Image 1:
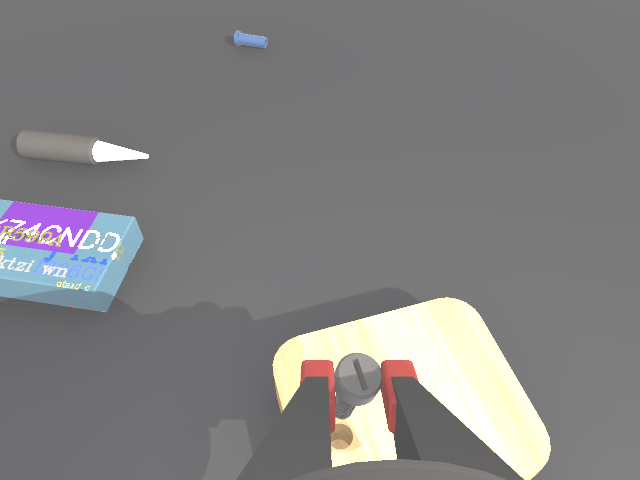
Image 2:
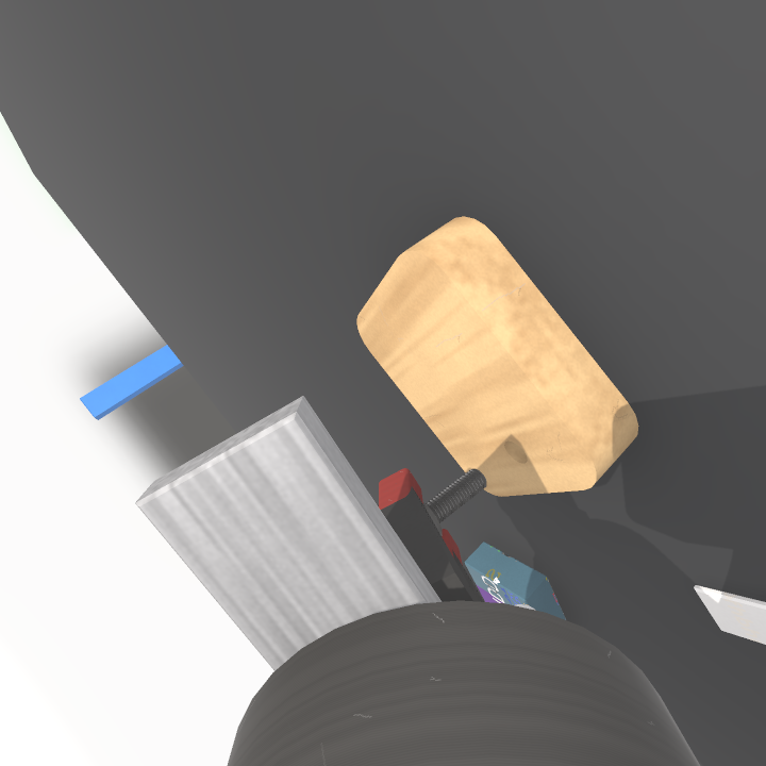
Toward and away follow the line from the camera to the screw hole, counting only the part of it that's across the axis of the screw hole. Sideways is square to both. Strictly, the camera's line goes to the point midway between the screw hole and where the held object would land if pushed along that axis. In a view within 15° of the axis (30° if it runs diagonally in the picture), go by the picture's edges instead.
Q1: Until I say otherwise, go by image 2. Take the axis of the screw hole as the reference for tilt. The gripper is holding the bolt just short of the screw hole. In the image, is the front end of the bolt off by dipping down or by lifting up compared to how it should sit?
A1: down
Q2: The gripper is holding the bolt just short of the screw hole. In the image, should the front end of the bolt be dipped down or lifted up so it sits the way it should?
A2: up
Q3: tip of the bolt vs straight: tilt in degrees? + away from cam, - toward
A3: +7°
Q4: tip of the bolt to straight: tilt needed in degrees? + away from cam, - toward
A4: -7°
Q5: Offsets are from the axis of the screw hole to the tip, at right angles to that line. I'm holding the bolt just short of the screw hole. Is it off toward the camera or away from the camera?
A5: It's off away from the camera.
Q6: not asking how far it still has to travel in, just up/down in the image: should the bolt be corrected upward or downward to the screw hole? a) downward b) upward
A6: a
